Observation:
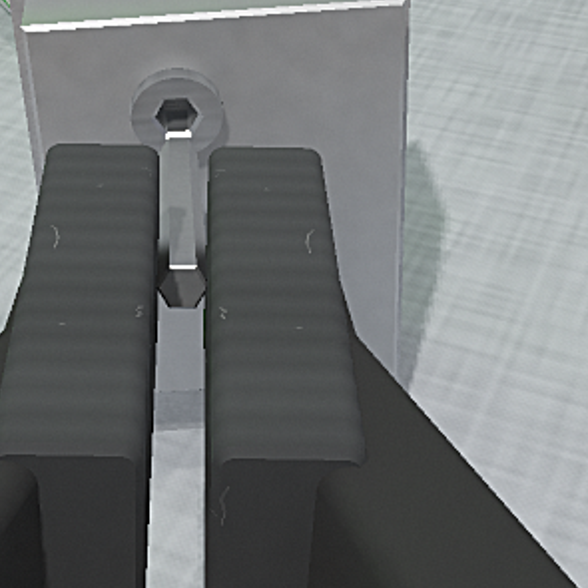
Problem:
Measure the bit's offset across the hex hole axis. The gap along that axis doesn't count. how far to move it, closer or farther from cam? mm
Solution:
farther, 0.6 mm

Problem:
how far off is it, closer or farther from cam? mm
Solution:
closer, 0.6 mm

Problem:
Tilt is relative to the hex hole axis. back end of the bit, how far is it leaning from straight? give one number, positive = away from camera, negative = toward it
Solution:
-17.3°

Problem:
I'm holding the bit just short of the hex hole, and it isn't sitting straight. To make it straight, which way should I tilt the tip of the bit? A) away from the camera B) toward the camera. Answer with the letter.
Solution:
B

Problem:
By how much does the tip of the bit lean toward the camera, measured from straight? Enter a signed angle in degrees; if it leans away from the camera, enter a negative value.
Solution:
-17.3°
